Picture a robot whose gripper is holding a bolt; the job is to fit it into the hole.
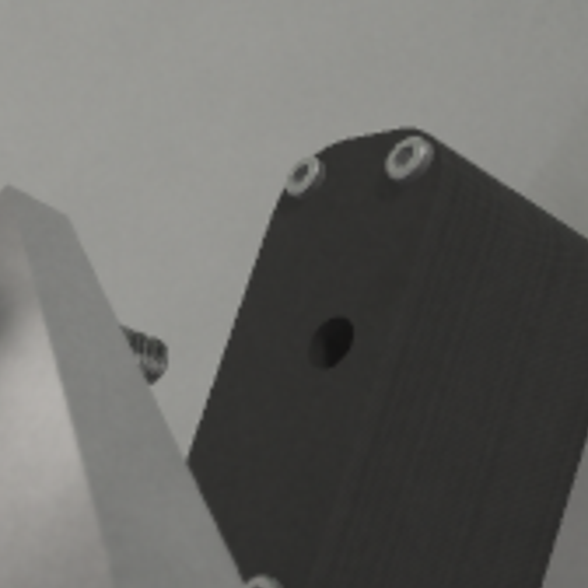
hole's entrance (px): [330, 343]
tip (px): [151, 362]
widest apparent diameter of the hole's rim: 59 px
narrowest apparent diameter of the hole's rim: 38 px
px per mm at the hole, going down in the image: 8.1
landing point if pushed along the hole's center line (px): [285, 429]
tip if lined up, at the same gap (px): [198, 271]

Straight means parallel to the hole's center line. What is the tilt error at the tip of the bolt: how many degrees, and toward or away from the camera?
11° away from the camera

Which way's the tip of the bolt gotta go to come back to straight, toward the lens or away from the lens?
Toward

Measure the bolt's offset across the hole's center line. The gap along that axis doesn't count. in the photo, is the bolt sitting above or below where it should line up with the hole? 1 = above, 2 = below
2

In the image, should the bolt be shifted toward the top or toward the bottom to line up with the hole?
Toward the top

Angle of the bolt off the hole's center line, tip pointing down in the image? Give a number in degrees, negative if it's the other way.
-5
